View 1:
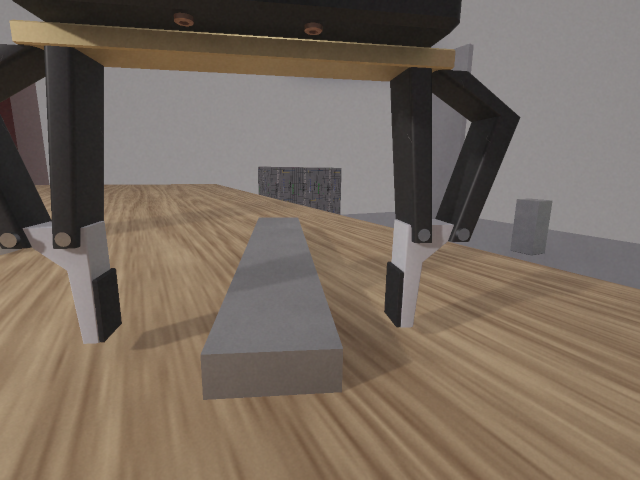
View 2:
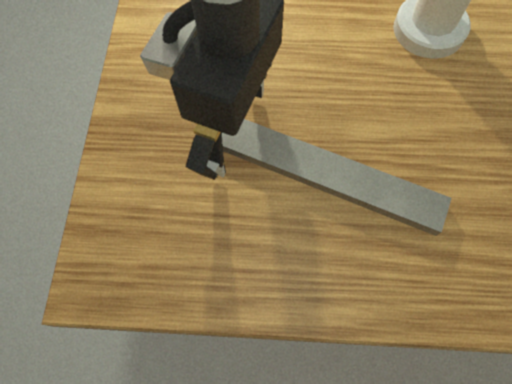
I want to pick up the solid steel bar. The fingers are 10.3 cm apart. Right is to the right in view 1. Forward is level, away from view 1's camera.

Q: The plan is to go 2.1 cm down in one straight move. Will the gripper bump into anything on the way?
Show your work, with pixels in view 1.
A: Path of the gripper's tip: [259, 326] to [260, 376]
Height above the table: 0.7 cm to -1.4 cm
After 0.7 cm, a finger hits the table at [106, 361].
Answer: Yes.
